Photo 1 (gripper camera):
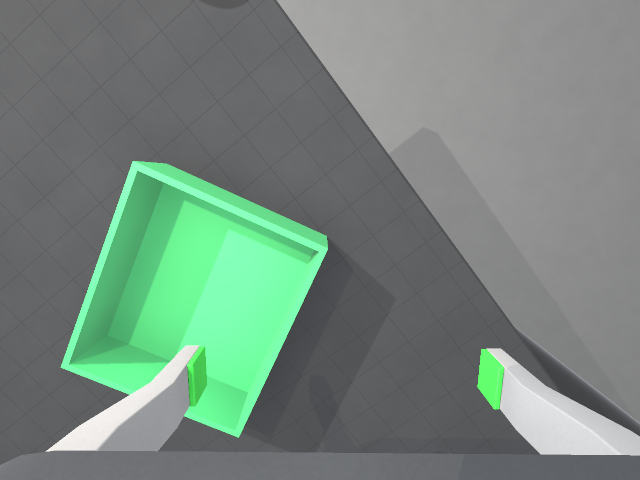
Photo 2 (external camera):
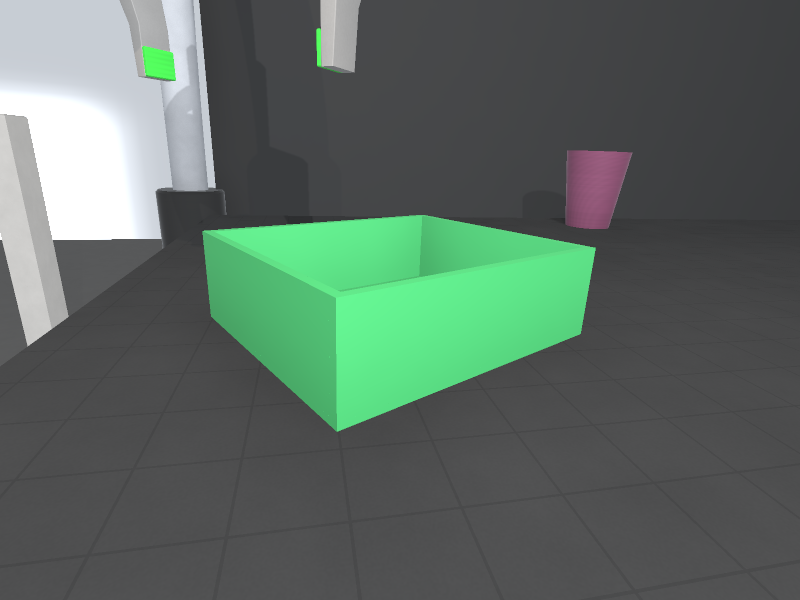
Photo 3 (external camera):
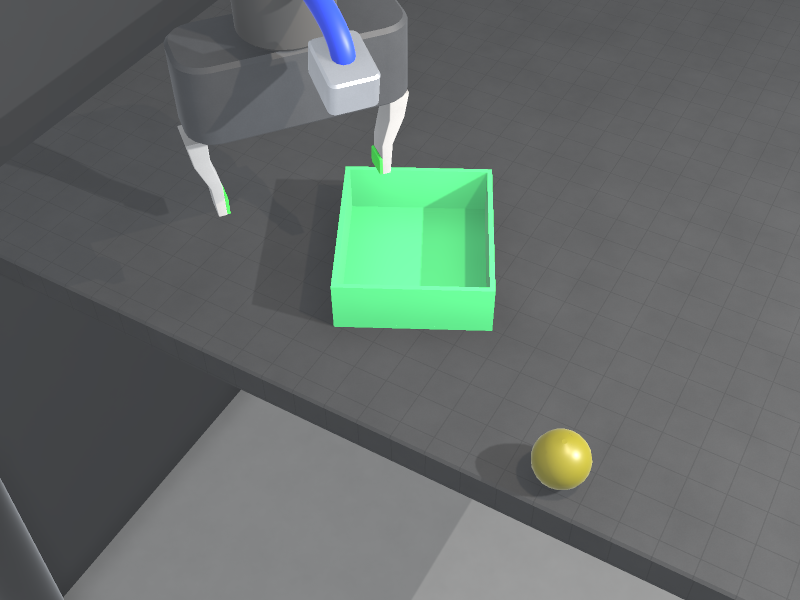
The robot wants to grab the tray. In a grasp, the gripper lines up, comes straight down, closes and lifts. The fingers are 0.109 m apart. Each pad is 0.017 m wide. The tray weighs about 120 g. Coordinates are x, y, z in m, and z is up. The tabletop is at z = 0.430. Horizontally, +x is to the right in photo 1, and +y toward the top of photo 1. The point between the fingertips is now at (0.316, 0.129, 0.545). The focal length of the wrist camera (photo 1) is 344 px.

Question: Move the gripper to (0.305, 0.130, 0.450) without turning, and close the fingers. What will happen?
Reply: It's held firmly, and lifts cleanly.

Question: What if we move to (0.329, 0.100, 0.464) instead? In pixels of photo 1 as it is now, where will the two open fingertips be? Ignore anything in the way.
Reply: (269, 339) and (438, 341)
